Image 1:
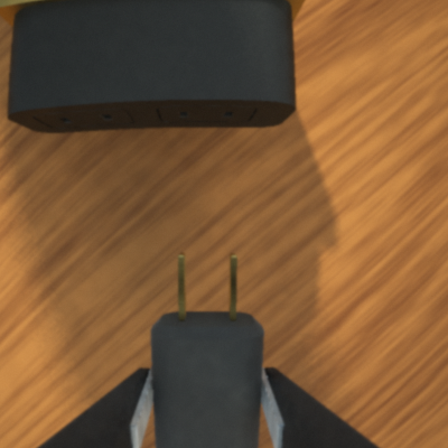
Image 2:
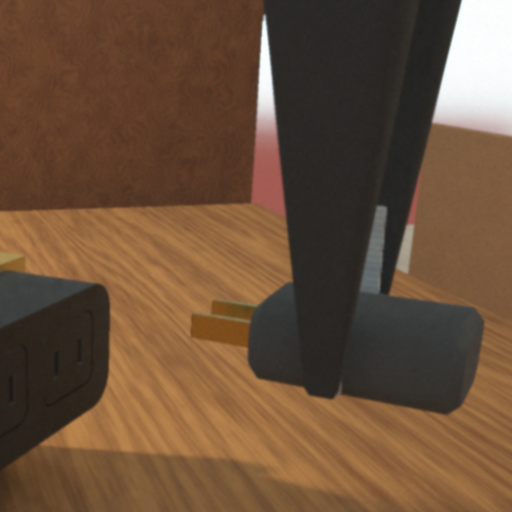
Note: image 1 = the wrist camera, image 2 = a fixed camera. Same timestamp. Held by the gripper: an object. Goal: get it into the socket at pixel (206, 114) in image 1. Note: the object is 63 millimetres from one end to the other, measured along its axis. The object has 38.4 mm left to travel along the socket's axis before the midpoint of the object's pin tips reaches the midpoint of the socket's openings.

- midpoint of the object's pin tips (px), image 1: [207, 253]
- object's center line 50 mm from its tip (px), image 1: [206, 434]
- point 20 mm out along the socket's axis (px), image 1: [206, 183]
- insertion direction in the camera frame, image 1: [-0.01, -0.98, -0.18]
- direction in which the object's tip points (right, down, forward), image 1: [0.00, -0.98, -0.19]
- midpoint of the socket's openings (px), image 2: [69, 357]
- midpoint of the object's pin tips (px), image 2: [202, 317]
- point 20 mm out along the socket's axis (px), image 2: [134, 370]
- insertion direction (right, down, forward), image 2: [-0.86, -0.17, 0.48]
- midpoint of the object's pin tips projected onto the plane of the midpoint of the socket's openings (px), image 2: [68, 296]
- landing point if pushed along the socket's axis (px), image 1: [206, 99]
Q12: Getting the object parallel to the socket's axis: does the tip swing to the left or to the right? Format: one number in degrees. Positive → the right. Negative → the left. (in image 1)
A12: 0
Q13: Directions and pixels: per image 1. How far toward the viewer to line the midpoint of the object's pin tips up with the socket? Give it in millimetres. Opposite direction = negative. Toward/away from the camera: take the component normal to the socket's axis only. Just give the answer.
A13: -18
